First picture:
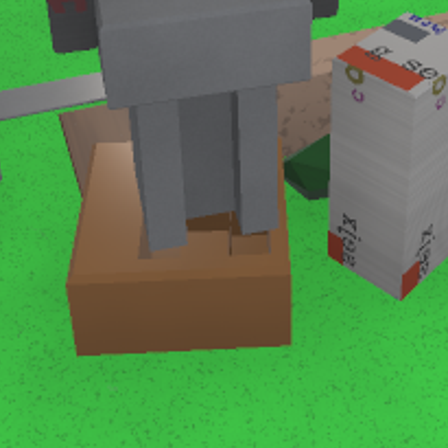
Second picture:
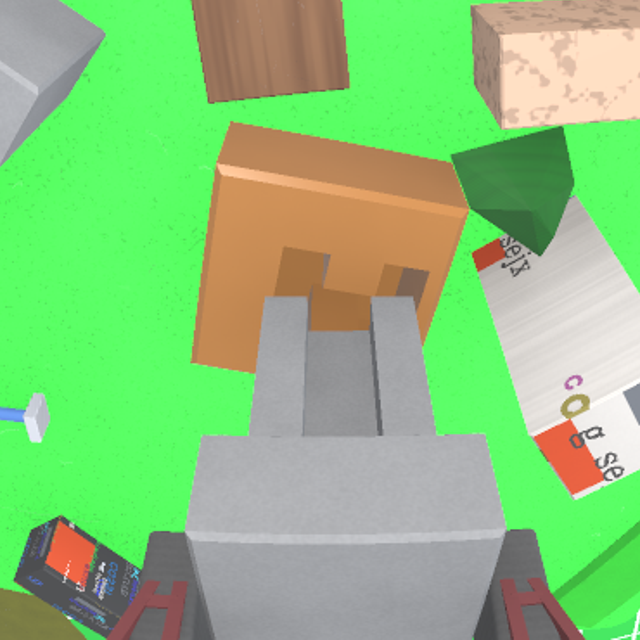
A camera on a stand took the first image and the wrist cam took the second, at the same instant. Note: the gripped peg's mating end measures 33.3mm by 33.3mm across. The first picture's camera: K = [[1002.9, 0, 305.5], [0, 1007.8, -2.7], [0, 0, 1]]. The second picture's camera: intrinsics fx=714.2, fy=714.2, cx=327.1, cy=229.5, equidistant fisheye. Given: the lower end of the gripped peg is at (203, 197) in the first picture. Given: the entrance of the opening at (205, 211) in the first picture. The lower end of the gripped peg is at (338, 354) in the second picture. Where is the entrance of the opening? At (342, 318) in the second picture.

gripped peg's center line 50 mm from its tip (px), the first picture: (194, 40)
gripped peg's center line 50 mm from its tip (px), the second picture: (342, 523)
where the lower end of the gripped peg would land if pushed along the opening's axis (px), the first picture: (205, 222)
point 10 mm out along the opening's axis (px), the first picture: (204, 183)
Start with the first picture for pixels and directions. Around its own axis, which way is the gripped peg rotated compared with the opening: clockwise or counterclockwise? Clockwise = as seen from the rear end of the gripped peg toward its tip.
counterclockwise
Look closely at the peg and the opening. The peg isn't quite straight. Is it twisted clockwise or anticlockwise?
anticlockwise
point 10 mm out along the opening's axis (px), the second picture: (342, 344)
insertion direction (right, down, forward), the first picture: [-0.01, 0.87, 0.49]
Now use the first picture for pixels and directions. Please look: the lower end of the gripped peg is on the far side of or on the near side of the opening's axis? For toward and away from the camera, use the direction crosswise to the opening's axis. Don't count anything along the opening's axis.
near side
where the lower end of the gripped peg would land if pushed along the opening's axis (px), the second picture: (338, 332)
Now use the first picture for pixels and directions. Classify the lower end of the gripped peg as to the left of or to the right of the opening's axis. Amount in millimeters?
0 mm
